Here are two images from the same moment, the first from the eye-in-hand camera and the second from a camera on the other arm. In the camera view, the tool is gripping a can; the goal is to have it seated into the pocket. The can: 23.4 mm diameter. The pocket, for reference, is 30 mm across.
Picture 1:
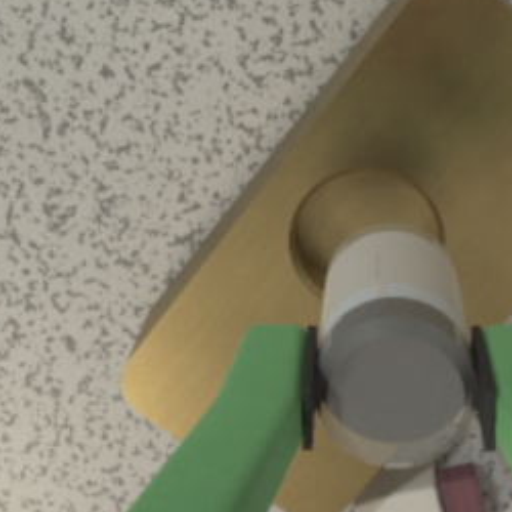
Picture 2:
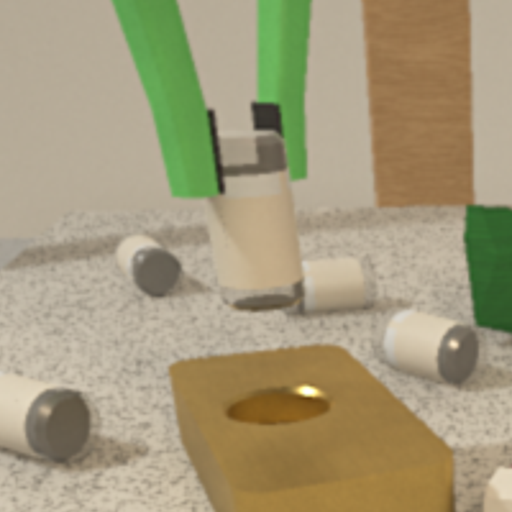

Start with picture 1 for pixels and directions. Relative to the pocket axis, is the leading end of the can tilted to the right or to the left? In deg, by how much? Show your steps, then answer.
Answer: Leading end at (391, 280)
30 mm back along its center line: (394, 354)
If it were straight, that would be at (397, 360)
The difference has a component of 3.0 px to the left
At about 6.48 px/mm, that's 3.0 / 6.48 = 0.5 mm
Its tail end leans asin(0.5 / 30) = 1° that way, so its leading end points to the right
Final answer: right, 1°
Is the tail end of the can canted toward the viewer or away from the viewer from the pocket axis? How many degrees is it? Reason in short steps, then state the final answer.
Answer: If it were straight, the can would be seen about 24° from end-on
It's seen about 22° from end-on
Its tail end leans 24 - 22 = 2° toward the viewer, so its leading end points away from the viewer
Final answer: toward, 2°
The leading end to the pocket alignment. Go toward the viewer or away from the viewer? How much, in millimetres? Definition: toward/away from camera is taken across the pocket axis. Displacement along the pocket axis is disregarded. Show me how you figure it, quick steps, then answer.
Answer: Picture 1: leading end at (391, 280), pocket at (366, 242)
Picture 2: leading end at (265, 302), pocket at (278, 404)
Let g be the gap along the axis, d the offset away from picture 1's camera, and s the offset to the right in picture 1
s ≈ 4.4 mm
In picture 1 it looks 7.0 mm out along the axis: 0.37 g + 0.93 d - 0.02 s = 7.0
In picture 2 it looks 28.8 mm out along the axis: 0.95 g - 0.21 d + 0.25 s = 28.8
Solving: g = 28.3 mm, d = -3.7 mm
Final answer: away, 3.7 mm
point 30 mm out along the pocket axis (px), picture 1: (368, 304)
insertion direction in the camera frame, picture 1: [0.01, -0.21, 0.98]
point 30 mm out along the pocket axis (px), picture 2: (265, 302)
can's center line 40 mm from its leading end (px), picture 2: (241, 151)
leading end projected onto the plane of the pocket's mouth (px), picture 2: (277, 398)
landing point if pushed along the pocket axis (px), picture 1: (387, 224)
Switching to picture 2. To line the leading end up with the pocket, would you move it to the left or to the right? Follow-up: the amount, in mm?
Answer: right, 0.1 mm
